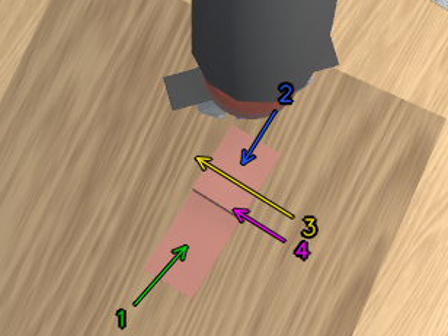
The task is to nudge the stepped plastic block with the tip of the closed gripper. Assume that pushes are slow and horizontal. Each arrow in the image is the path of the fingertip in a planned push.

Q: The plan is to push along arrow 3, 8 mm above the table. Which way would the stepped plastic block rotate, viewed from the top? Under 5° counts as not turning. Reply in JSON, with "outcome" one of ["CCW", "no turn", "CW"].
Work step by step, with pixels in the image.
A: The push goes from (292, 216) to (197, 158).
In the image, it goes mostly left.
The center of mass is at (219, 200).
The push's line passes above the center of mass.
Pushing left, above the center of mass, turns it counterclockwise.
Answer: {"outcome": "CCW"}
